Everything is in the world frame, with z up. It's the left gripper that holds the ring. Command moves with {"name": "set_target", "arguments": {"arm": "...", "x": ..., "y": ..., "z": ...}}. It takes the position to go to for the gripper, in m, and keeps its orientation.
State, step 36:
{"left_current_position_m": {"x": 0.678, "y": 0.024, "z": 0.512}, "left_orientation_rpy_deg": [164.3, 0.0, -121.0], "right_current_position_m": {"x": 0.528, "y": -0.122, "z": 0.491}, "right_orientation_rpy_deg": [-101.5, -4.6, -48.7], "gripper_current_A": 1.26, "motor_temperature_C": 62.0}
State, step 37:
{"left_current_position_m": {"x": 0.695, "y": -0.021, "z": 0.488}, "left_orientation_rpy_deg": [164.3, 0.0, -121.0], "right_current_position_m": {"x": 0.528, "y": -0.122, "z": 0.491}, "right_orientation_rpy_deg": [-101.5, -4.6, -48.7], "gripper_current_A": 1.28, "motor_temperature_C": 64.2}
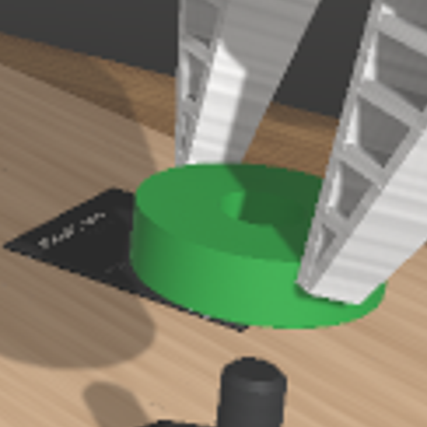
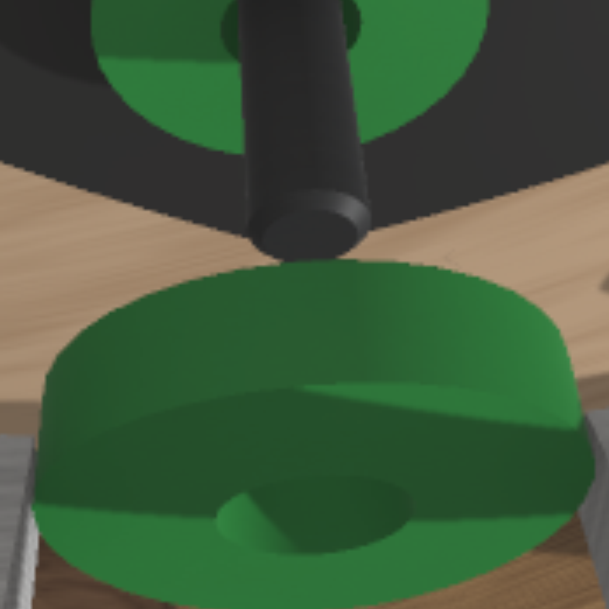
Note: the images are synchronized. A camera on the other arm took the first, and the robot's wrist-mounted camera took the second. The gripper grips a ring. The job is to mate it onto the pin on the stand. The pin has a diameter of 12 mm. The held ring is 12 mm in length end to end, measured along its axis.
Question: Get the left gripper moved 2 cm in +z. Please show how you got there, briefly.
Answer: Now at {"x": 0.695, "y": -0.021, "z": 0.488}
Move by {"x": 0.000, "y": 0.000, "z": 0.020}
x: 0.695 + 0.000 = 0.695
y: -0.021 + 0.000 = -0.021
z: 0.488 + 0.020 = 0.508
So: {"name": "set_target", "arguments": {"arm": "left", "x": 0.695, "y": -0.021, "z": 0.508}}
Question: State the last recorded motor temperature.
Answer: 64.2 C
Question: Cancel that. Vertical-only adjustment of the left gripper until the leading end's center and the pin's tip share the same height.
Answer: {"name": "set_target", "arguments": {"arm": "left", "x": 0.695, "y": -0.021, "z": 0.469}}
